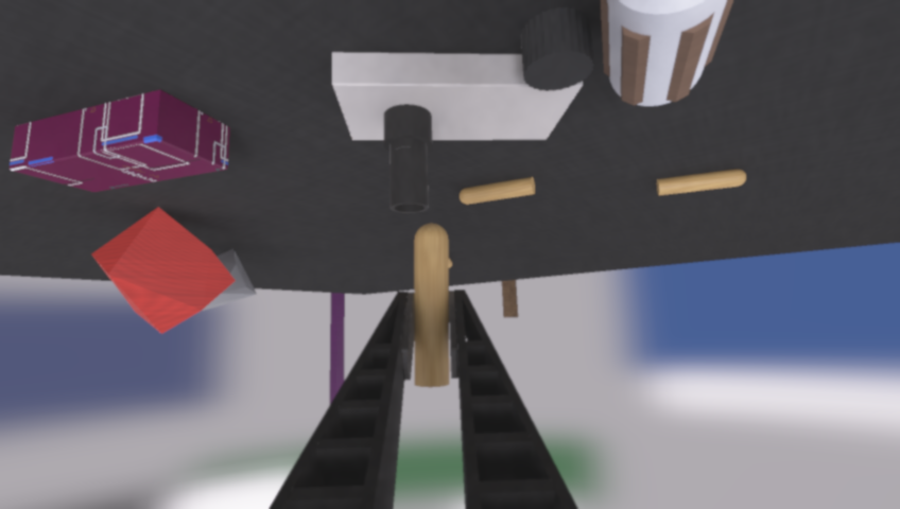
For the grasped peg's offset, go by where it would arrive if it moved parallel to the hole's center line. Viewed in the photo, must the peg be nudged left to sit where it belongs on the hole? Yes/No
Yes
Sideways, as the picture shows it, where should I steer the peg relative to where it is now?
Further left
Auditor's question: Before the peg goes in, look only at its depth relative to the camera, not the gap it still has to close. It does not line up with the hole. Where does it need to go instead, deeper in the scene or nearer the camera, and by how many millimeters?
Deeper in the scene, 17.1 mm
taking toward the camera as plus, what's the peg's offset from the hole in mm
+17.1 mm
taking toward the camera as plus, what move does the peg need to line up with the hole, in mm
-17.1 mm
